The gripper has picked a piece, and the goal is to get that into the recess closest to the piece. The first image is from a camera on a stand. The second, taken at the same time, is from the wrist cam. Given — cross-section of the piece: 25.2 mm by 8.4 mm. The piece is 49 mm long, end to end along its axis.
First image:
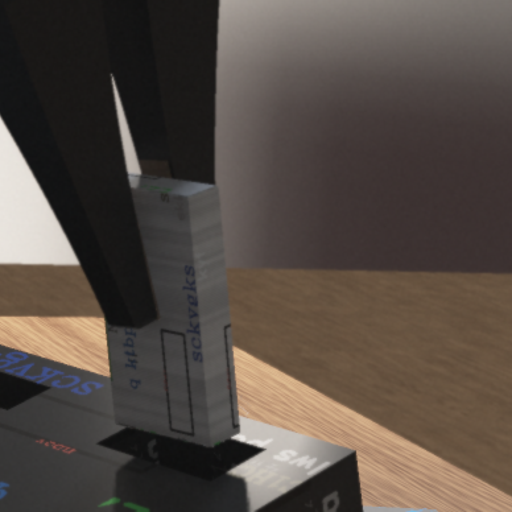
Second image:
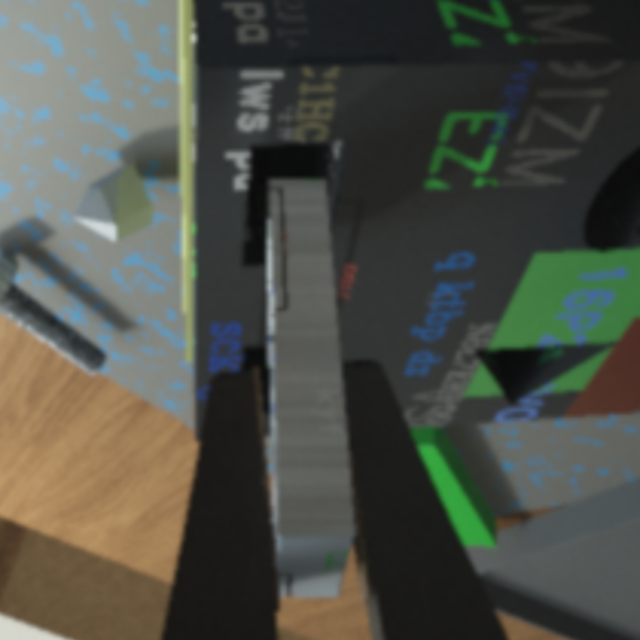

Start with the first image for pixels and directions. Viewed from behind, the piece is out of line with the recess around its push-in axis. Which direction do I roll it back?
Clockwise

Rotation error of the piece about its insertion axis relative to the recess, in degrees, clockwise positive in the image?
-3

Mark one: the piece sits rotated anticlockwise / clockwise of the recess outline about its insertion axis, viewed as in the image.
anticlockwise

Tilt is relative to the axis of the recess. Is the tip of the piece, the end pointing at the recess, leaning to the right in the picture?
No

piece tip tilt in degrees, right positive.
-3

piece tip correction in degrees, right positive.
3

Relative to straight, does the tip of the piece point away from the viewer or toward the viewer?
toward

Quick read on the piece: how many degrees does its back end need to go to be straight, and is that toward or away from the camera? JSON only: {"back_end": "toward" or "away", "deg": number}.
{"back_end": "toward", "deg": 4}

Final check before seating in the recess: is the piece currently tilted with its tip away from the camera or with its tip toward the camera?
It is tilted with its tip 4° toward the camera.
